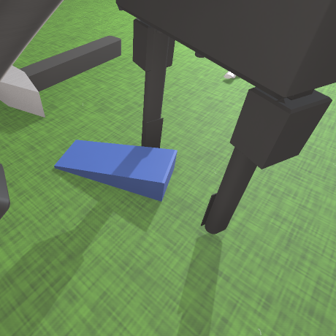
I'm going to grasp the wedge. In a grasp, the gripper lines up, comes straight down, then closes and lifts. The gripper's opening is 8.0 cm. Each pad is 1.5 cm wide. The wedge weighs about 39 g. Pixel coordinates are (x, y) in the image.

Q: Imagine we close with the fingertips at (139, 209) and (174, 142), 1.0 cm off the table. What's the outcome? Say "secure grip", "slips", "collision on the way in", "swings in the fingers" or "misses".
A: secure grip
